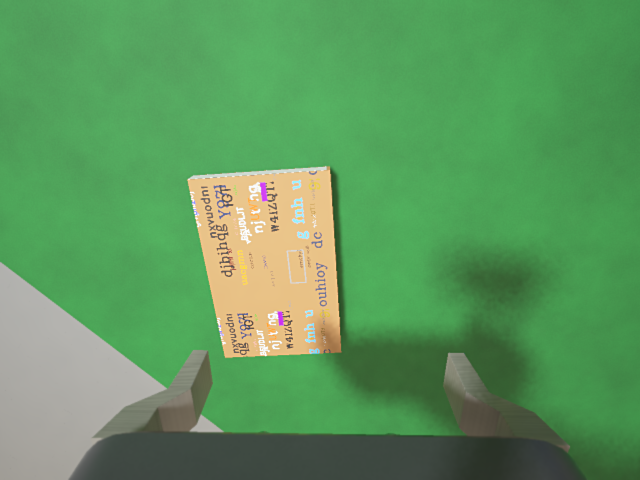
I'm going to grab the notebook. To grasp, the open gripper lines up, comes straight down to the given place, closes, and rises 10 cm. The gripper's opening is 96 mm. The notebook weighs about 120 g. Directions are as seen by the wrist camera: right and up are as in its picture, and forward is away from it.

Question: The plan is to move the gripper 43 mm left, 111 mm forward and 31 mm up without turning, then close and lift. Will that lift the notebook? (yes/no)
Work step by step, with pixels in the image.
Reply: Open fingertips: (196, 269) and (331, 270)
Their height above the table: 7 mm
Way in: a finger hits the notebook at (337, 284).
Answer: no

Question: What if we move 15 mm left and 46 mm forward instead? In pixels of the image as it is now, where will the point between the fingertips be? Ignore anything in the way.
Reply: (297, 338)

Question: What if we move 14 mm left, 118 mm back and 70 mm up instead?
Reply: (200, 50)
